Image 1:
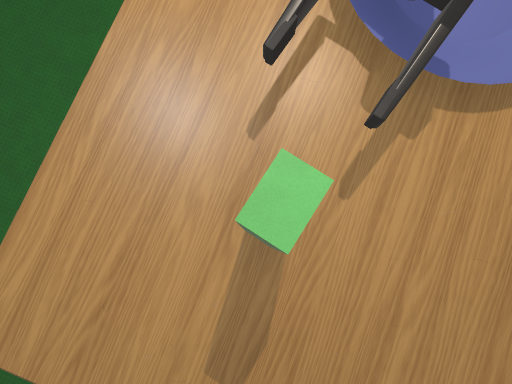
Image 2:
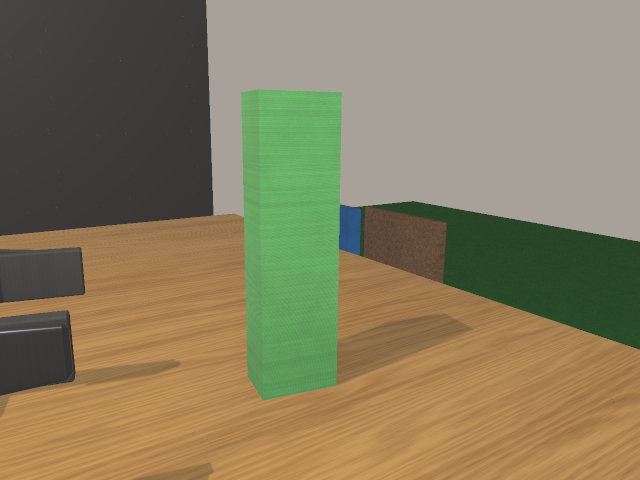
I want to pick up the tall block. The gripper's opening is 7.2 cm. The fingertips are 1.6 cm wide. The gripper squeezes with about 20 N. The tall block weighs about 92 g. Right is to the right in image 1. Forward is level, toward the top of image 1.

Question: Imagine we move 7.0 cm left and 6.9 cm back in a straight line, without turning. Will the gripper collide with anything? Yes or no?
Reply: Yes
